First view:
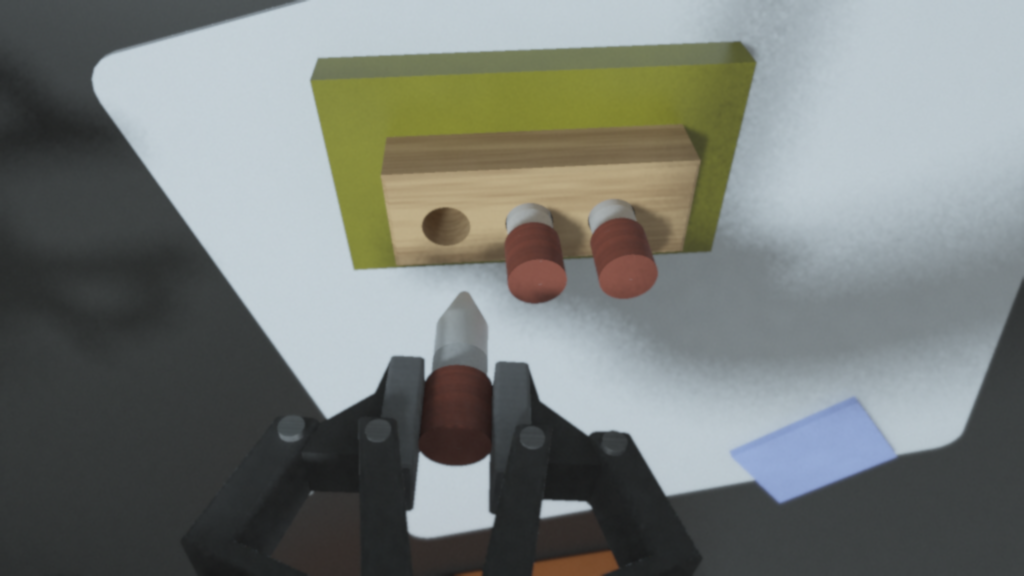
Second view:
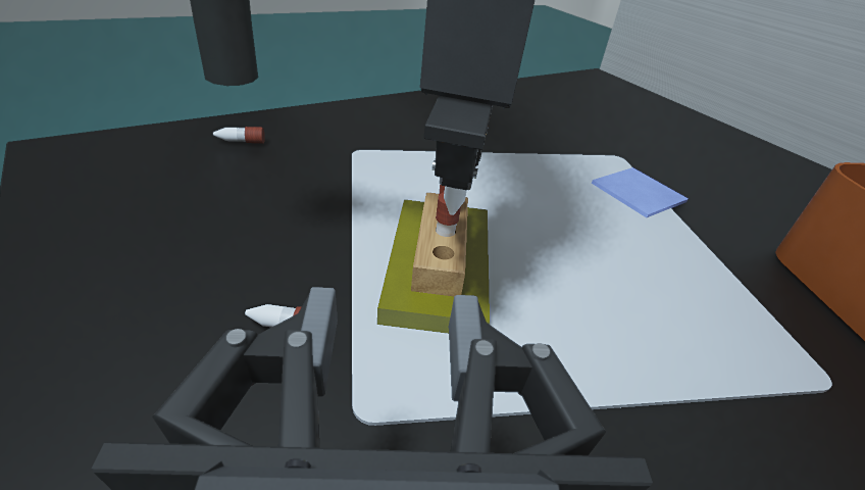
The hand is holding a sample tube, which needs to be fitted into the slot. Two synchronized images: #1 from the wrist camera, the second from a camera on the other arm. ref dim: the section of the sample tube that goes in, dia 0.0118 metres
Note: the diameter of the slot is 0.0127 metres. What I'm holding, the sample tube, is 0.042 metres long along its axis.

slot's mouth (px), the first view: (446, 226)
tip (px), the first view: (464, 295)
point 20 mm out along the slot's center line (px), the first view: (445, 277)
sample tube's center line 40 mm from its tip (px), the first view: (455, 438)
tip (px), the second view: (451, 213)
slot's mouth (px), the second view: (443, 252)
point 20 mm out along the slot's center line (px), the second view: (447, 224)
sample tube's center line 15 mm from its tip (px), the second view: (455, 191)
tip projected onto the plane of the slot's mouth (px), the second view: (446, 248)
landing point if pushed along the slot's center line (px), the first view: (463, 231)
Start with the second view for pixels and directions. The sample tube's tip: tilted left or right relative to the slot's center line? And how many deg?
left, 1 degree
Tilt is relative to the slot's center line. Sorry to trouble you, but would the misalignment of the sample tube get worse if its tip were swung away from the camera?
Yes
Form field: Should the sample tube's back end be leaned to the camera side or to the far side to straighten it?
The back end should be leaned 3° to the far side.
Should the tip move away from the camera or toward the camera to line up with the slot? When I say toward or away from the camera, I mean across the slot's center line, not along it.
toward
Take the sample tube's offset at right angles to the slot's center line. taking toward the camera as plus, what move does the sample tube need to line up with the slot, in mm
+4.5 mm
